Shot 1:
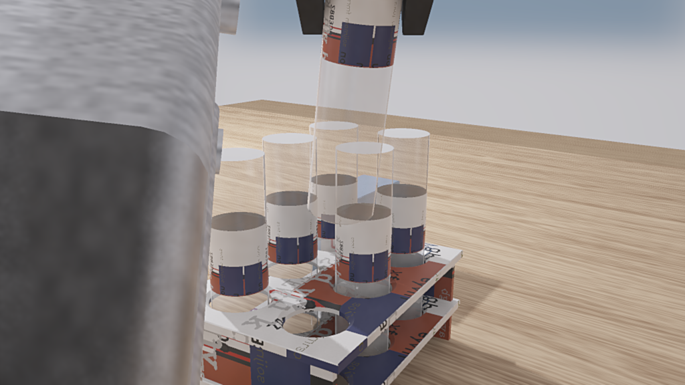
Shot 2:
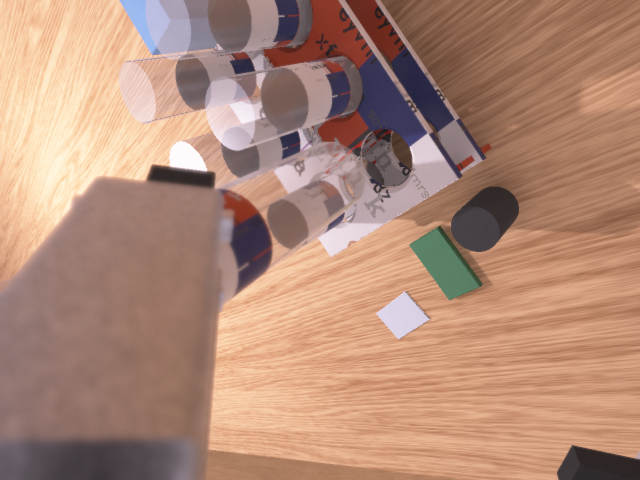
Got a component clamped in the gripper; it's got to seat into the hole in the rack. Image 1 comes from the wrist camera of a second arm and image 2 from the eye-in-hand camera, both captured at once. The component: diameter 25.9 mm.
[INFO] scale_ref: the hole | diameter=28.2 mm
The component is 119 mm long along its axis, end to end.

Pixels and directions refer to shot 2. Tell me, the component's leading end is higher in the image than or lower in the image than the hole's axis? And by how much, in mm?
Higher, 3.4 mm
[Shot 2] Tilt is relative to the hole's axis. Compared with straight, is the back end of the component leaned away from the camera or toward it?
Toward the camera
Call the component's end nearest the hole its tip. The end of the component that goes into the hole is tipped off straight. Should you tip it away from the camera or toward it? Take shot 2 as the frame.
toward
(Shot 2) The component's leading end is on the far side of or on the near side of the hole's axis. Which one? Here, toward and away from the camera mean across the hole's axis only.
Near side
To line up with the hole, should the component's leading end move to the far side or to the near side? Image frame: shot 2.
Far side
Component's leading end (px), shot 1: (340,211)
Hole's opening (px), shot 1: (316,318)
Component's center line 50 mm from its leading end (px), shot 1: (354,86)
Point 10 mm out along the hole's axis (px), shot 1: (315,296)
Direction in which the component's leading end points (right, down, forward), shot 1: [-0.10, 0.91, 0.40]
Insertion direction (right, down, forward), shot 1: [0.00, 0.96, 0.28]
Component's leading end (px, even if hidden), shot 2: (333,176)
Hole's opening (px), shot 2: (383,160)
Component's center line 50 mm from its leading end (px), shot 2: (253,223)
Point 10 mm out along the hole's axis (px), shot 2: (371,166)
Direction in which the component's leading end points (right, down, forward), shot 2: [0.47, -0.38, 0.79]
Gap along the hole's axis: 48.6 mm
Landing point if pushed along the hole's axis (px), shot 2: (396,144)
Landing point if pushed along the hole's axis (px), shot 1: (339,322)
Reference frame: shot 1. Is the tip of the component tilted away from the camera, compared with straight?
Yes
